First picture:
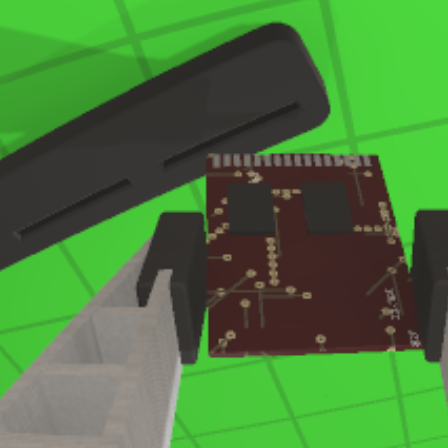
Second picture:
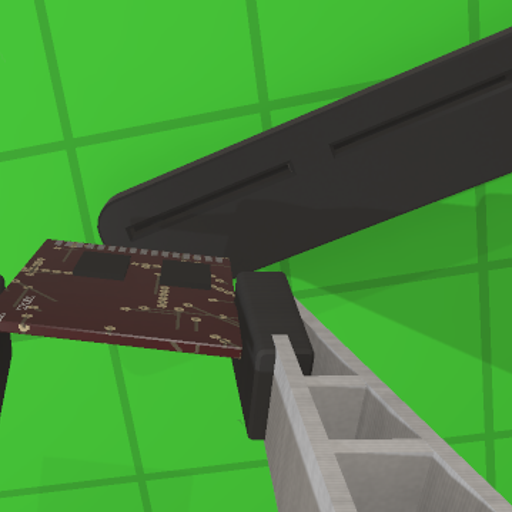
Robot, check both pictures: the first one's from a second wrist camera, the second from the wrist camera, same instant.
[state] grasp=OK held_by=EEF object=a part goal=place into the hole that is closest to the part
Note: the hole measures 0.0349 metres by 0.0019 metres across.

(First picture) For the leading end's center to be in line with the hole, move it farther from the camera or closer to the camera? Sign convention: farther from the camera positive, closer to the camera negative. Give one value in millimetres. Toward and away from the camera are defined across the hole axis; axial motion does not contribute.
6

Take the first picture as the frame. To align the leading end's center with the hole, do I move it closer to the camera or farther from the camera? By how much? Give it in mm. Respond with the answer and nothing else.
farther, 6 mm
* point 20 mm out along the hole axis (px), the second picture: [209, 222]
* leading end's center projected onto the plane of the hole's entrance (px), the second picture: [143, 232]

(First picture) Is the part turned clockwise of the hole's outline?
Yes.

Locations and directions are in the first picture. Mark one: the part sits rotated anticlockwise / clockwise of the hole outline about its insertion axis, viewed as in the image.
clockwise
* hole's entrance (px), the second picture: [208, 202]
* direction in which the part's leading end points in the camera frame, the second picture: [0.09, -0.35, 0.93]
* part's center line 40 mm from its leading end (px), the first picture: [314, 313]
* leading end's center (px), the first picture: [292, 156]
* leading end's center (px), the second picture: [137, 252]
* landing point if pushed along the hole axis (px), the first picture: [285, 108]
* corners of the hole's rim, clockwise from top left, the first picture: [159, 164], [296, 103], [299, 109], [163, 169]
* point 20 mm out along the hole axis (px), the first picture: [229, 195]
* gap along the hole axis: 17 mm

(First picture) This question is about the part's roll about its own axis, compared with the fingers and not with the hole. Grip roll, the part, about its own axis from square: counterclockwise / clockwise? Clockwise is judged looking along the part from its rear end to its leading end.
clockwise
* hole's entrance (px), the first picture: [227, 136]
